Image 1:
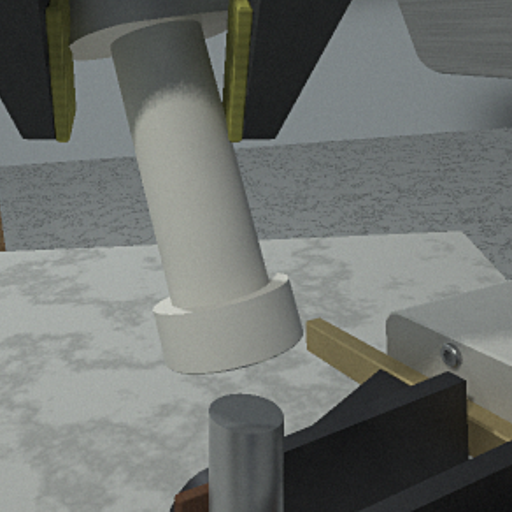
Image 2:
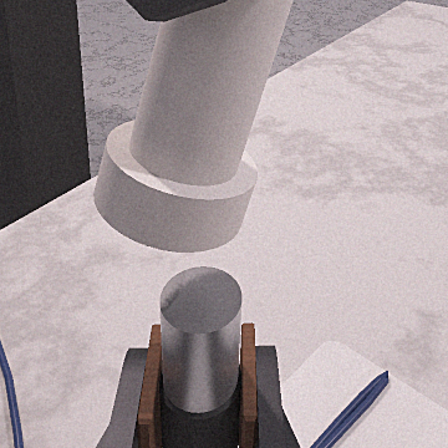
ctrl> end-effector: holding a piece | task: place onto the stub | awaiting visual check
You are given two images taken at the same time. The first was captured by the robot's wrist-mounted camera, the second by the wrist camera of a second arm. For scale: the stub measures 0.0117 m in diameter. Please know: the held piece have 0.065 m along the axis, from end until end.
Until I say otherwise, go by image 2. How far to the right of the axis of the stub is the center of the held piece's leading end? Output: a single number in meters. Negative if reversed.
-0.004

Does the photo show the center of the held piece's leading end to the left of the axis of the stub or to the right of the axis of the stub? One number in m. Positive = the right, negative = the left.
-0.004

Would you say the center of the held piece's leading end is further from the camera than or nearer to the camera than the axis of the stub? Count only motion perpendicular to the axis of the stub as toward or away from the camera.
further

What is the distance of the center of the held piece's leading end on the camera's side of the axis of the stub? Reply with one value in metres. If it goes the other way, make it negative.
-0.005

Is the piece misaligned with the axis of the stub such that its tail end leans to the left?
no

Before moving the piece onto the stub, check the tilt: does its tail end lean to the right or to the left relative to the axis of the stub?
right

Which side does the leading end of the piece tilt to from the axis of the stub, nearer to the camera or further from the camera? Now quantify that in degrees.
nearer, 8°

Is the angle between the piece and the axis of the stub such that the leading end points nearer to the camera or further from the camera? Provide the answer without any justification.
nearer
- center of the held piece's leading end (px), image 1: (234, 347)
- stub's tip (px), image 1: (245, 412)
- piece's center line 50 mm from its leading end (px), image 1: (153, 27)
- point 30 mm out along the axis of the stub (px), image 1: (246, 222)
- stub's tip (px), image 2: (201, 298)
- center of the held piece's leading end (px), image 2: (169, 204)
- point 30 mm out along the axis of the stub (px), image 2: (202, 122)
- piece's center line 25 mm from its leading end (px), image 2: (218, 39)
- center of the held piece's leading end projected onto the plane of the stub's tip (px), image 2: (171, 271)
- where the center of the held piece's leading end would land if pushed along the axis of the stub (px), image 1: (234, 435)
